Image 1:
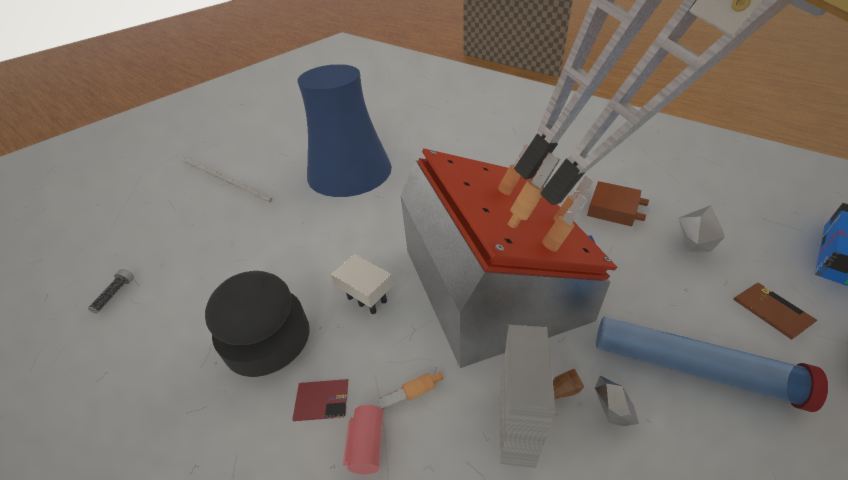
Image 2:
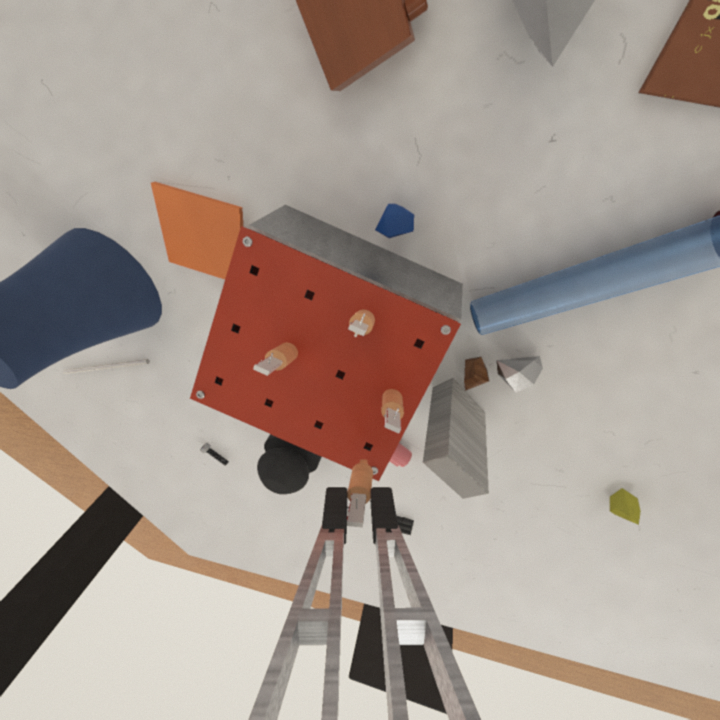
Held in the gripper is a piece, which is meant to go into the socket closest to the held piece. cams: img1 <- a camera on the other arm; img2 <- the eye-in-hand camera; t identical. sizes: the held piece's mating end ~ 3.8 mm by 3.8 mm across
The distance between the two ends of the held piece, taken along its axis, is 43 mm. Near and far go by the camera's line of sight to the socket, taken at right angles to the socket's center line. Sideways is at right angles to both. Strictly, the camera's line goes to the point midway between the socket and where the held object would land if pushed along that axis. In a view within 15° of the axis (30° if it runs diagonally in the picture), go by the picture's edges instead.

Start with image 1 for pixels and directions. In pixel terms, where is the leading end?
(511, 225)
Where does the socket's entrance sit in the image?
(508, 240)
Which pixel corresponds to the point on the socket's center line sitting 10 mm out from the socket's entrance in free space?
(517, 226)
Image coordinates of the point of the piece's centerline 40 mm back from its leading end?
(551, 160)
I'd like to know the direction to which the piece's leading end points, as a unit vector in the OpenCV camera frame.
[-0.37, 0.77, 0.52]
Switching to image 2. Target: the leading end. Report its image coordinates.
(363, 462)
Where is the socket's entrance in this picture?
(368, 446)
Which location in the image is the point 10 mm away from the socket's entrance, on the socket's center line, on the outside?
(366, 456)
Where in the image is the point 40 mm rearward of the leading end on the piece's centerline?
(355, 519)
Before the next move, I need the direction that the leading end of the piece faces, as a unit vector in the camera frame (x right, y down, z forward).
[0.10, -0.24, 0.97]
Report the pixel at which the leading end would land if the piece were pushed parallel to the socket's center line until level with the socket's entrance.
(365, 452)
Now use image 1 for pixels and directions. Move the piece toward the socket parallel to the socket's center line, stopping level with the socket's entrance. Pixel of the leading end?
(503, 240)
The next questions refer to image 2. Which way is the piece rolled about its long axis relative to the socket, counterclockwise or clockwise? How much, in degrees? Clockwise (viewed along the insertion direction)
Can't tell exactly from this view: probably between 4° clockwise and 33° counterclockwise. A closer look or another angle would help.
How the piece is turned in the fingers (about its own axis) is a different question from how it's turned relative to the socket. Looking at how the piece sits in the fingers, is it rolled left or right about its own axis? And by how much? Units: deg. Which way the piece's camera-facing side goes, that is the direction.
Hard to tell from this view: probably between 5° left and 32° right. A closer look or another angle would help.
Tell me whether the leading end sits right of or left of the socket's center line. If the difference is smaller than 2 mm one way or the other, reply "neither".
neither
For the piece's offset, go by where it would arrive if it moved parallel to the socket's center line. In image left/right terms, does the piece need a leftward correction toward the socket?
No
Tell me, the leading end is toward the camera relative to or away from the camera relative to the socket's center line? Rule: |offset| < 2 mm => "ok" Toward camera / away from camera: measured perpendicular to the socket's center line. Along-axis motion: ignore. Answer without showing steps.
away
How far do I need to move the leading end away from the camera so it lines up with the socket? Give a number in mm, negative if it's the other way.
-3.7
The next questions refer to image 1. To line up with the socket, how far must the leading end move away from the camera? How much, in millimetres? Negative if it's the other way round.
2.7
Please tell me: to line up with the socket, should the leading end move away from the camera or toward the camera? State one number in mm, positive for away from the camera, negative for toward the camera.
2.7
